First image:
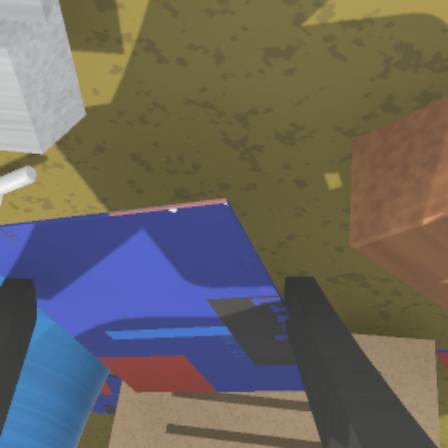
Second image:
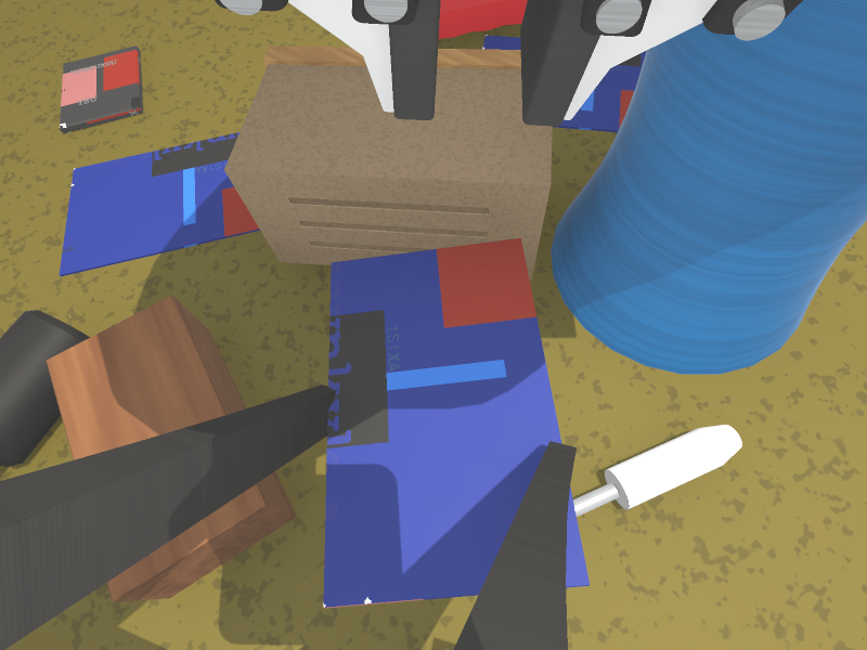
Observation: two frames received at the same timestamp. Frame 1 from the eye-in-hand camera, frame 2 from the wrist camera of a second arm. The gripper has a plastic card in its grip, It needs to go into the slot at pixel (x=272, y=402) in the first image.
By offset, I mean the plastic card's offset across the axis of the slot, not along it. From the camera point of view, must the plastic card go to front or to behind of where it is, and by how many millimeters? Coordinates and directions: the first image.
To front, 3.3 mm
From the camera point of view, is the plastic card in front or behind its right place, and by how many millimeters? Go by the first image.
Behind, 3.3 mm
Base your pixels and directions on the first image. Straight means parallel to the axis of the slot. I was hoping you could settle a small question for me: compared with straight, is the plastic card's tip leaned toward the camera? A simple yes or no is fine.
Yes
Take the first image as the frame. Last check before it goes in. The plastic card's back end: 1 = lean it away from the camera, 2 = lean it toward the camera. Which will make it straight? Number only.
2
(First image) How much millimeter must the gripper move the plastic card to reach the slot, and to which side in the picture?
10.5 mm to the right
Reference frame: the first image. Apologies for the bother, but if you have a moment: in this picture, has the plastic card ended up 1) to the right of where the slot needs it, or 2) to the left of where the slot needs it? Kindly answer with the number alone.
2
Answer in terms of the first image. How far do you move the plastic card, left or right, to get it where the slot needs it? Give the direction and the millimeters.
10.5 mm right
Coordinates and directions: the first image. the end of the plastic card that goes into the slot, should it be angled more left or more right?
left
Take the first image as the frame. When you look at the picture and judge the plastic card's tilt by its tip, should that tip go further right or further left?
The tip should go further left.
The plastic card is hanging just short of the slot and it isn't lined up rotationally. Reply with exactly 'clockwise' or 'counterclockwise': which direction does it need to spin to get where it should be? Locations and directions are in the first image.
clockwise
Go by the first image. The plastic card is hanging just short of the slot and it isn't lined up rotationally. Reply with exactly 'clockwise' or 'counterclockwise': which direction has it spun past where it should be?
counterclockwise
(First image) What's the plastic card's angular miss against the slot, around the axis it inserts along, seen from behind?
3 degrees counterclockwise
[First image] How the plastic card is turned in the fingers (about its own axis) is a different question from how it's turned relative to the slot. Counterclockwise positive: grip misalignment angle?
-8°
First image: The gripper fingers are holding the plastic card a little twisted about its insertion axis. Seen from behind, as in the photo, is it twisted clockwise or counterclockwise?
Clockwise
